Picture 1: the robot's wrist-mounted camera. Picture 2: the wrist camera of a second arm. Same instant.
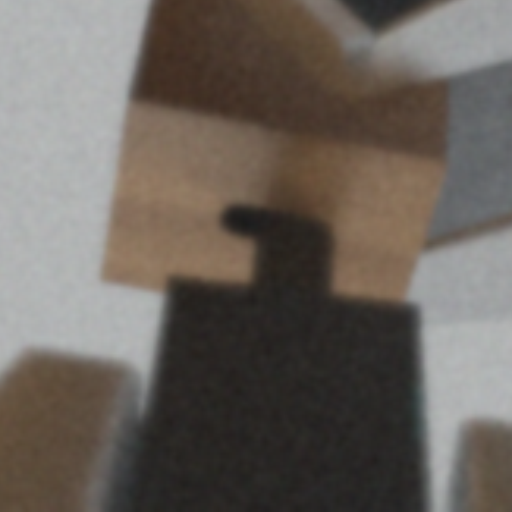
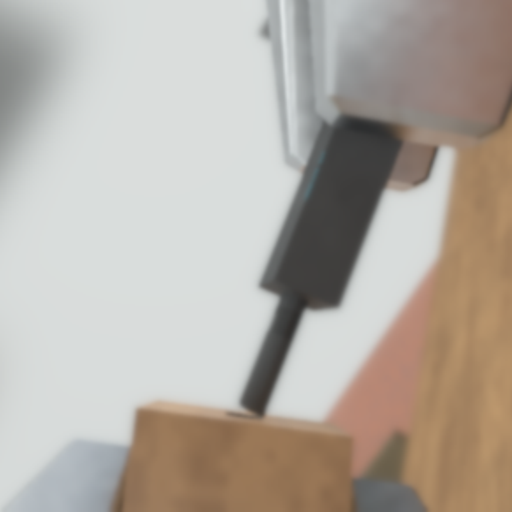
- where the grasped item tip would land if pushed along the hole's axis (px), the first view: (296, 225)
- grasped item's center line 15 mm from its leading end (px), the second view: (334, 197)
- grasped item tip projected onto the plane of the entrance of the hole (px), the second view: (249, 417)
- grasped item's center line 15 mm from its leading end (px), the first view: (282, 444)

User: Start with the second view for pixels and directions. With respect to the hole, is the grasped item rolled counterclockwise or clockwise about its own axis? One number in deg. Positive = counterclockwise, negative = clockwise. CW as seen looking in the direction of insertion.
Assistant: 5

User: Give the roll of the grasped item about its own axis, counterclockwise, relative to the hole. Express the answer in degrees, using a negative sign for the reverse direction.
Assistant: 5
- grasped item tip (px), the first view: (295, 232)
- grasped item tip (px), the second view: (250, 411)
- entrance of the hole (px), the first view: (264, 225)

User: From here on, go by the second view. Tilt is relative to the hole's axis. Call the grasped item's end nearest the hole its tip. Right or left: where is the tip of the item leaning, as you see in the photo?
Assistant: left

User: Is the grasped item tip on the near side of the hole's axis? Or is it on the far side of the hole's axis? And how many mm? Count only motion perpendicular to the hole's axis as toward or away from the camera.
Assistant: near side, 1 mm

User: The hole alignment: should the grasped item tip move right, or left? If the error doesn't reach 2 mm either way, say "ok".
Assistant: ok
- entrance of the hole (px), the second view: (243, 415)

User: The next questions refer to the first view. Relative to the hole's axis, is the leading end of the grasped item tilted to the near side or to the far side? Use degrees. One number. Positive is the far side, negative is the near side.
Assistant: 17

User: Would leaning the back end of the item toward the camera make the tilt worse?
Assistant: Yes

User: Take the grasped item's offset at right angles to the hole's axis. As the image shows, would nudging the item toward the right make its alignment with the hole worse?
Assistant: Yes

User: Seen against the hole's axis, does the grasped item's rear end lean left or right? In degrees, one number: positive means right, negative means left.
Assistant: 1
